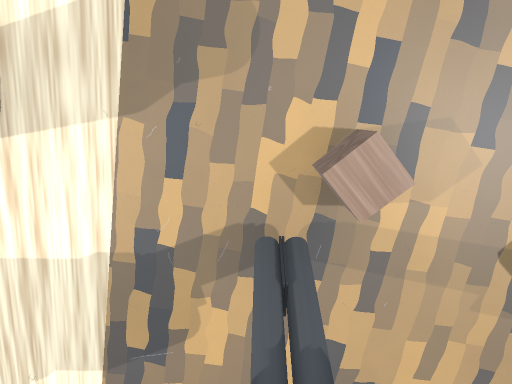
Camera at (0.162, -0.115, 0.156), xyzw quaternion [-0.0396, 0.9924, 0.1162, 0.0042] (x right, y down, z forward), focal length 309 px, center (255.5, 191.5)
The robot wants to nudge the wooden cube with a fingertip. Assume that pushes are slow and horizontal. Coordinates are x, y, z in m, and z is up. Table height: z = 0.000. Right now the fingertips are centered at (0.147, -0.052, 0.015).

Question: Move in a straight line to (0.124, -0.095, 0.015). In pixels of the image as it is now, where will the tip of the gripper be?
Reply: (339, 169)

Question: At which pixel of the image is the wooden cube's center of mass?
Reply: (359, 173)

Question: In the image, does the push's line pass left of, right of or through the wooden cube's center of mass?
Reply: Left of it

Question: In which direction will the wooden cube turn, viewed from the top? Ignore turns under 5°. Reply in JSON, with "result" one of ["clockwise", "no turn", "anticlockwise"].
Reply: {"result": "clockwise"}

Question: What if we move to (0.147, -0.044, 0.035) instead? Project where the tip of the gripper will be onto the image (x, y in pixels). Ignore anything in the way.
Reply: (281, 288)
